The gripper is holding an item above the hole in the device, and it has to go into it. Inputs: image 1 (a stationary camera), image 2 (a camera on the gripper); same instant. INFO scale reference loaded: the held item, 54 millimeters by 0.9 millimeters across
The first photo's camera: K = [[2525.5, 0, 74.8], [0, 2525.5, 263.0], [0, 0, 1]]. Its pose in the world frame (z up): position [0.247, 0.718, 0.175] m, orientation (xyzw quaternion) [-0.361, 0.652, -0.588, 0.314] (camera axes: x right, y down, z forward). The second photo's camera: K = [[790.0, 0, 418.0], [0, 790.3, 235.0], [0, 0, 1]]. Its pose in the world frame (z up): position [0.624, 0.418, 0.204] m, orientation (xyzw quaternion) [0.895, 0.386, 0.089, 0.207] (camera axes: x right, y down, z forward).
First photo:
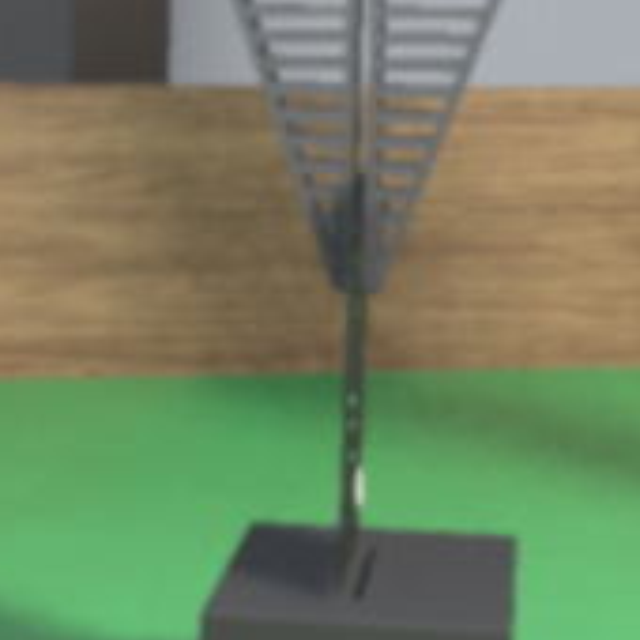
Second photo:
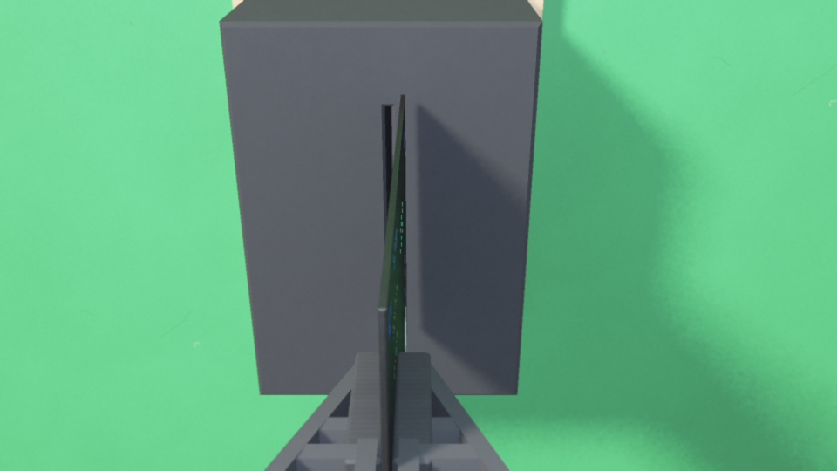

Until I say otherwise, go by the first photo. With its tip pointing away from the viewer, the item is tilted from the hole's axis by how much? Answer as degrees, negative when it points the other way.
+1
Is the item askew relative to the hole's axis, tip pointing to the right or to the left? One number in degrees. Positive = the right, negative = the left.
0
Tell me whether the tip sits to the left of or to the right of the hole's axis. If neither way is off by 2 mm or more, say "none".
Left
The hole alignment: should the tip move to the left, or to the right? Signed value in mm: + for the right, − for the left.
+3
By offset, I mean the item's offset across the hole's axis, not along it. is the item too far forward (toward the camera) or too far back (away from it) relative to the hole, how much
too far forward, 4 mm
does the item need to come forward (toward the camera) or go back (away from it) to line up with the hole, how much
back, 4 mm
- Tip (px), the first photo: [348, 560]
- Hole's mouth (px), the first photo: [363, 570]
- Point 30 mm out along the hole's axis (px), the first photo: [367, 438]
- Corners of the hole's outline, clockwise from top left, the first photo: [368, 545], [374, 545], [358, 598], [351, 598]
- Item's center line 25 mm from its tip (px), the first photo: [352, 449]
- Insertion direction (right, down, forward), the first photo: [-0.01, 0.99, 0.11]
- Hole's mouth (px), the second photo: [390, 226]
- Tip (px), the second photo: [404, 216]
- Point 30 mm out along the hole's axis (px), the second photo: [385, 294]
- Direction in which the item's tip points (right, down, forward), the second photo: [0.01, -0.42, 0.91]
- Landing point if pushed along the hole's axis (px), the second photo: [404, 210]
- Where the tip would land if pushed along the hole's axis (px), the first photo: [348, 573]
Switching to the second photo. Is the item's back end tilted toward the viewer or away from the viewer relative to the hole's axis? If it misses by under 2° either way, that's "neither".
neither
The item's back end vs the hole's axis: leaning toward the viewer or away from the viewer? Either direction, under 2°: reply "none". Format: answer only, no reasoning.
none
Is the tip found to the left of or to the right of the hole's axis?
Right
